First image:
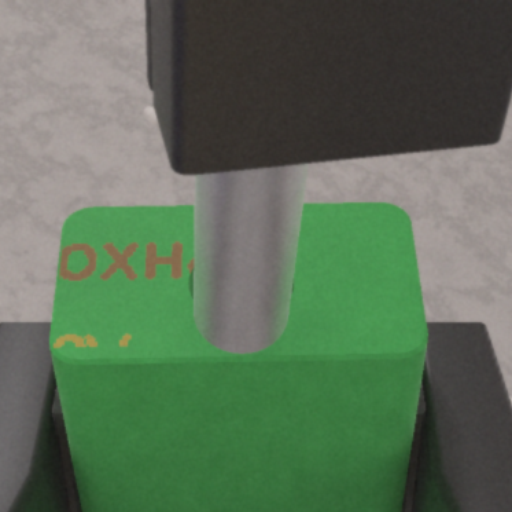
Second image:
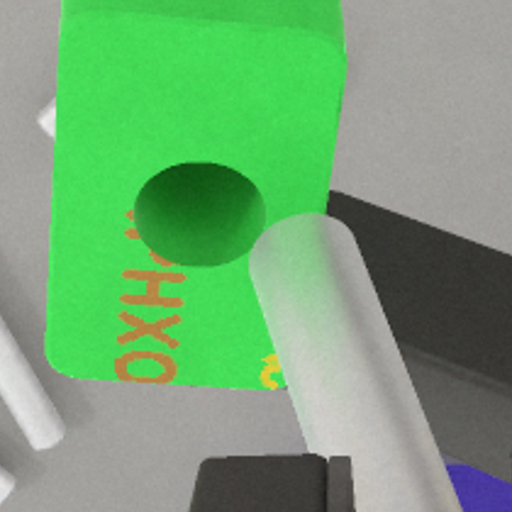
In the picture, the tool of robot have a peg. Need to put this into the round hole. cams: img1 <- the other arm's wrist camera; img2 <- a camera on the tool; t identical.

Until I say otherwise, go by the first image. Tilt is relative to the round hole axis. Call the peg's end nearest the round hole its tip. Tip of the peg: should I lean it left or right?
Right.

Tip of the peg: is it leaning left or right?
Left.

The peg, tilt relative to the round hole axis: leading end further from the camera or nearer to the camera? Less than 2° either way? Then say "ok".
Further

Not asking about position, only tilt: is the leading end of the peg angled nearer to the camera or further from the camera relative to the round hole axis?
Further

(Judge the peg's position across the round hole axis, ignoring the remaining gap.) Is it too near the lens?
Yes

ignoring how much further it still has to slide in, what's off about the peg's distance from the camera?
it's too close
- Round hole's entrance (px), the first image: (241,282)
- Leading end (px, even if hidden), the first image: (240,317)
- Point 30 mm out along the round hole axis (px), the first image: (237,26)
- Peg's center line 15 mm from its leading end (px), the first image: (247,221)
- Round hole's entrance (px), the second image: (200,215)
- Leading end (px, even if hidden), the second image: (300,252)
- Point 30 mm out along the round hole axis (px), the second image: (204,477)
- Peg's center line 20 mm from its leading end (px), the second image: (359,413)
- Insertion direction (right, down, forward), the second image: [-0.11, -0.71, 0.70]
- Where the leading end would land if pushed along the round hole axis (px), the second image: (298,224)
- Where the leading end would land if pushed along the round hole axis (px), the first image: (241,342)

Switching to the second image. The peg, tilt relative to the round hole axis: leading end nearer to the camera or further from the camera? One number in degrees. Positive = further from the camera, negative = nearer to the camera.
1
